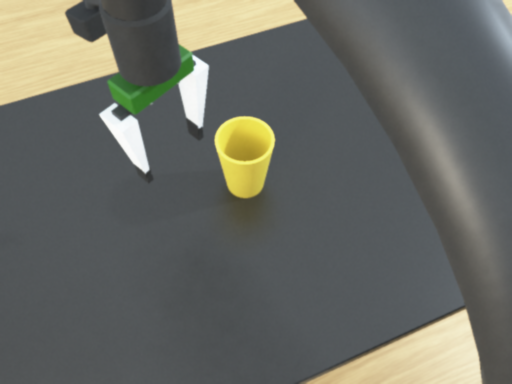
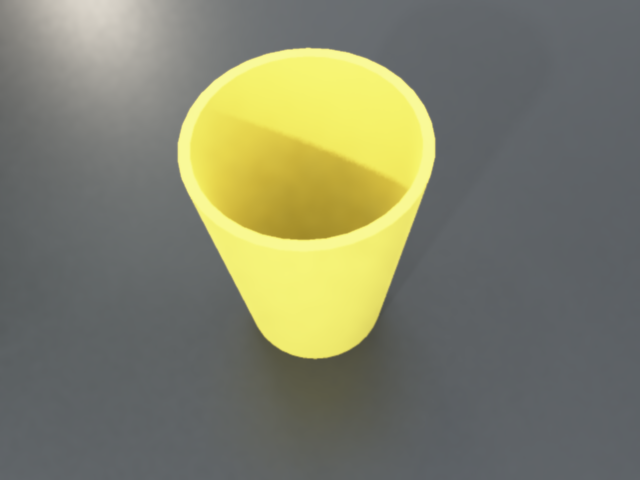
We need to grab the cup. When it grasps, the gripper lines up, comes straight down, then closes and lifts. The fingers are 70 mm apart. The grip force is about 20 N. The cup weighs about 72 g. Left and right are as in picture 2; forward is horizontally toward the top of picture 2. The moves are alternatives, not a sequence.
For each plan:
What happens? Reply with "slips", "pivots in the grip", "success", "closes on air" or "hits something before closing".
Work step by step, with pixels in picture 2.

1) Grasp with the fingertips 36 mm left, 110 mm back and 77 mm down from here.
Open fingertips: (202, 117) and (216, 295)
Their height above the table: 82 mm
Way in: clear.
The fingers overlap it by 22 mm from their tips.
They meet a corner or a slope.
That's too steep for friction to hold.
Answer: slips

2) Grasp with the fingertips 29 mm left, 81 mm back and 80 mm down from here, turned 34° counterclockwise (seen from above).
Open fingertips: (175, 78) and (301, 194)
Their height above the table: 79 mm
Way in: clear.
The fingers overlap it by 25 mm from their tips.
Width at the pads: 8 mm
Once gripped, the pads press on it about 10° from head-on.
Weight: about 72 g
Center of mass: (312, 235), 35 mm horizontally from the middle of where it's gripped
The pads can hold that.
Answer: success

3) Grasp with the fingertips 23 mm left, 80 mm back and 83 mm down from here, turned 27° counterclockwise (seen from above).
Open fingertips: (202, 75) and (310, 202)
Their height above the table: 76 mm
Way in: clear.
The fingers overlap it by 27 mm from their tips.
Width at the pads: 7 mm
Once gripped, the pads press on it about 10° from head-on.
Weight: about 72 g
Center of mass: (312, 235), 35 mm horizontally from the middle of where it's gripped
The pads can hold that.
Answer: success

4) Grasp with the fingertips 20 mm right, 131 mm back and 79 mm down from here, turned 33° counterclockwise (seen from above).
Open fingertips: (310, 185) and (466, 332)
Their height above the table: 80 mm
Way in: clear.
The fingers overlap it by 24 mm from their tips.
Width at the pads: 6 mm
Once gripped, the pads press on it about 10° from head-on.
Weight: about 72 g
Center of mass: (312, 235), 35 mm horizontally from the middle of where it's gripped
The pads can hold that.
Answer: success

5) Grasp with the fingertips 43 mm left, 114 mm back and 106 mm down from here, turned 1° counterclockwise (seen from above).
Open fingertips: (192, 174) and (208, 343)
Their height above the table: 53 mm
Way in: clear.
The fingers overlap it by 50 mm from their tips.
They meet a corner or a slope.
That's too steep for friction to hold.
Answer: slips
